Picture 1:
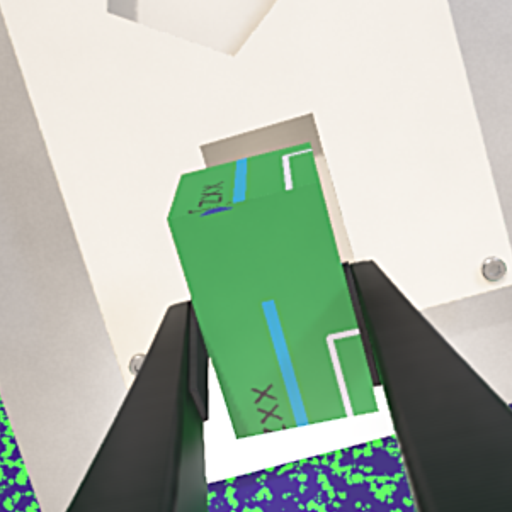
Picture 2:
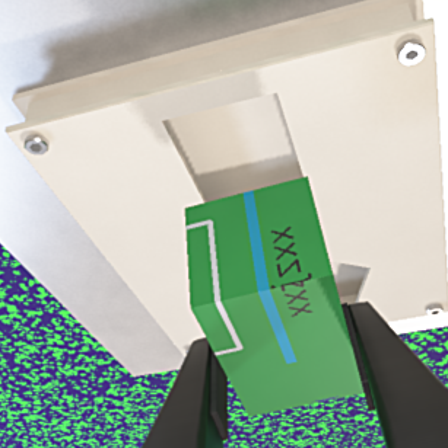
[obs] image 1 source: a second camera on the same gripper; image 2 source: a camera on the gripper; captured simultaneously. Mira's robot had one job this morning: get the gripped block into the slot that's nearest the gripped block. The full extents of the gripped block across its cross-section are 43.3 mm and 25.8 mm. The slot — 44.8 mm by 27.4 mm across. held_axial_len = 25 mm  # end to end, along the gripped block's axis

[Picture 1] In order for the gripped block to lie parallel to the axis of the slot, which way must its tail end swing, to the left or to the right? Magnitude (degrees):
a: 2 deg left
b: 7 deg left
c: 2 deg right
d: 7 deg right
c

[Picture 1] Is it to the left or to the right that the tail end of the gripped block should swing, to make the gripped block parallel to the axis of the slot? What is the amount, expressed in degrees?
2 deg right

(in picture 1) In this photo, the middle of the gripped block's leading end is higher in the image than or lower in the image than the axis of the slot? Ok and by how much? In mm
1.4 mm lower

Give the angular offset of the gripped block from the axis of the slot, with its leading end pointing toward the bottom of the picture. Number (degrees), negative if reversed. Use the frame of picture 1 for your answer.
-7

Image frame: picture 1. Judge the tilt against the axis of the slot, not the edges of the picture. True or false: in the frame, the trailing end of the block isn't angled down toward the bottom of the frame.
False

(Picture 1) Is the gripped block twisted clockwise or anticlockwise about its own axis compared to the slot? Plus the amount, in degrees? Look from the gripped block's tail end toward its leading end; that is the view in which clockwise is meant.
1 deg clockwise

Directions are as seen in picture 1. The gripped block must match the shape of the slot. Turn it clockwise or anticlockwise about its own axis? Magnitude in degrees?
1 deg anticlockwise

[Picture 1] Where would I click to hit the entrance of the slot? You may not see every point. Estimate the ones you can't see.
(282, 219)

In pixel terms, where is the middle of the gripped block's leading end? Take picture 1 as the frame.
(272, 258)

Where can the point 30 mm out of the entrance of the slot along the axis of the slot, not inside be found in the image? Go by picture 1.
(293, 254)

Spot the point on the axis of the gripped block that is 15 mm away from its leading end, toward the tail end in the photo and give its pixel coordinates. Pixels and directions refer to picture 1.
(274, 291)

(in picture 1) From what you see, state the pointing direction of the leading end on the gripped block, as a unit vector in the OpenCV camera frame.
[0.08, -0.26, 0.96]

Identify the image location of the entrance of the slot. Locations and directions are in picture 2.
(244, 168)

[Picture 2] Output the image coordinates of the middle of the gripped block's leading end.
(269, 257)

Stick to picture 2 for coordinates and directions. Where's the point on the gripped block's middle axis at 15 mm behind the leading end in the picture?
(278, 312)

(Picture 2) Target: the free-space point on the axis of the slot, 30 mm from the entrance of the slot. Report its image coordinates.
(252, 269)

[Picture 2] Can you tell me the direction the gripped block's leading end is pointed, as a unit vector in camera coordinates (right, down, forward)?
[-0.08, -0.70, 0.71]

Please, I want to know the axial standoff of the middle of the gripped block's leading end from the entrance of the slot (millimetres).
28.0

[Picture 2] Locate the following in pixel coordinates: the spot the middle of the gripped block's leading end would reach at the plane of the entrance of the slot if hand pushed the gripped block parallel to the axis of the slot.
(259, 164)

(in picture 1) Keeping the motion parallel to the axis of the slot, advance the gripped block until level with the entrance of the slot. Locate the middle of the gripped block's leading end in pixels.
(265, 225)

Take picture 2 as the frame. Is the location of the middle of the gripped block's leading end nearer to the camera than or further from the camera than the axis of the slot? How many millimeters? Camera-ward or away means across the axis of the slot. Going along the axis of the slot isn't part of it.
1.0 mm nearer

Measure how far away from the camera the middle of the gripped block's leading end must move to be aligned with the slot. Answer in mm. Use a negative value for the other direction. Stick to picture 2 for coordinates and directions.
1.0
